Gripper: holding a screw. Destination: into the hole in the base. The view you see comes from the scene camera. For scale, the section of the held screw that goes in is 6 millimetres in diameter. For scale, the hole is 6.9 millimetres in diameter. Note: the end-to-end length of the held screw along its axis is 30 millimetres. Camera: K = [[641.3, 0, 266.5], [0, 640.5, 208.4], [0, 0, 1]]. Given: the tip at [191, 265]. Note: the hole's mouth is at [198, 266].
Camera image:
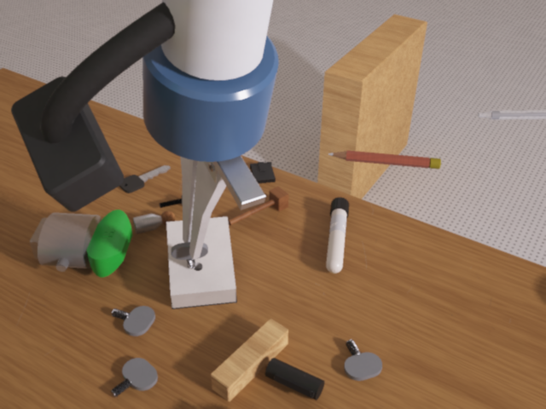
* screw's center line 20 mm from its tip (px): [189, 251]
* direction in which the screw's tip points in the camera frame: [-0.04, 0.54, 0.84]
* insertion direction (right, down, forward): [-0.04, 0.55, 0.84]
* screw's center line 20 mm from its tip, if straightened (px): [189, 251]
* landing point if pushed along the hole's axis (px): [191, 266]
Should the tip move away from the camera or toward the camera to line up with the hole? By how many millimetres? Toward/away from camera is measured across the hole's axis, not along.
0.9 mm toward
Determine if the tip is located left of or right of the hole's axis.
left
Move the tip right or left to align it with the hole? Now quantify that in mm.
4.6 mm right
